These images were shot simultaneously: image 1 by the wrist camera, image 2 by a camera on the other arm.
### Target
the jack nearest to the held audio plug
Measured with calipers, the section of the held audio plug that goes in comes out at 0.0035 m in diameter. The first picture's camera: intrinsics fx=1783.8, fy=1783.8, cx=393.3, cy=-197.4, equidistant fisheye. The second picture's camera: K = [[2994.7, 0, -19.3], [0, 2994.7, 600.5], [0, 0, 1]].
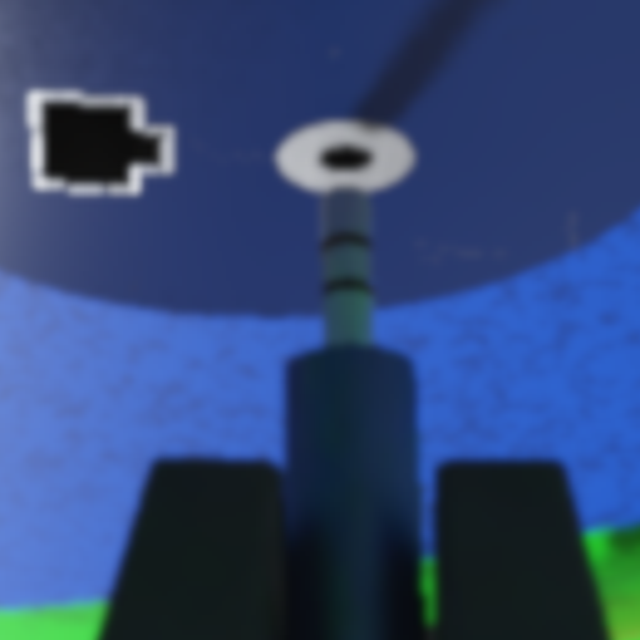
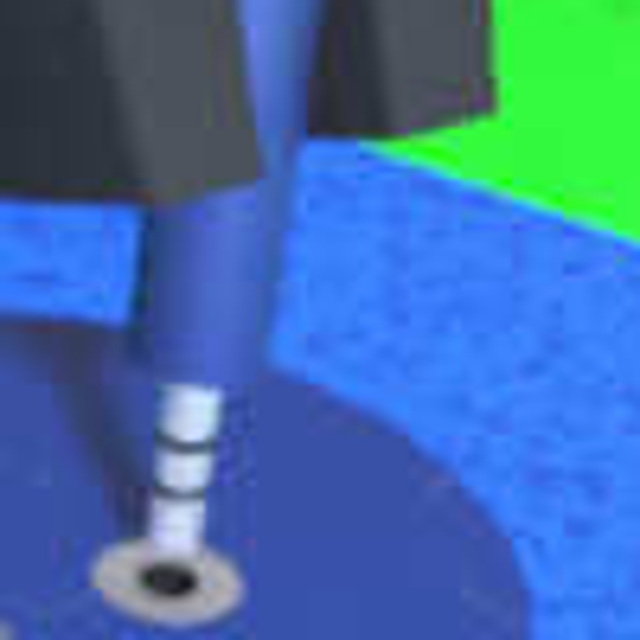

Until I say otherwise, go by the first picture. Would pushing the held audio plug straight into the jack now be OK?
Yes. It's lined up and straight, so guide it straight in.
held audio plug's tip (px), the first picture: (345, 192)
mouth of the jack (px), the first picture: (345, 158)
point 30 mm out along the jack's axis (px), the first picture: (355, 556)
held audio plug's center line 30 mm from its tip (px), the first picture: (355, 598)
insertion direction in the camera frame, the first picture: [-0.04, -0.73, 0.68]
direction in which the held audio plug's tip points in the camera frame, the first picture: [-0.03, -0.73, 0.68]
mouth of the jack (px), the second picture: (167, 580)
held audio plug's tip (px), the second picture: (171, 544)
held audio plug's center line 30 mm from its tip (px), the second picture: (229, 111)
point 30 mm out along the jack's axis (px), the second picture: (224, 155)
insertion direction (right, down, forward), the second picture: [-0.08, 0.83, 0.56]
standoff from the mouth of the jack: 2.8 mm
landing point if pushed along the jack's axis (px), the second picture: (166, 581)
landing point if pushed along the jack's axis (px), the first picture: (344, 158)

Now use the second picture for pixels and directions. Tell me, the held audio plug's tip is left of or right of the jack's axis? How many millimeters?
0.0 mm

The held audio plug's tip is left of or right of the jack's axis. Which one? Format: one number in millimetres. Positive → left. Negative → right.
0.0
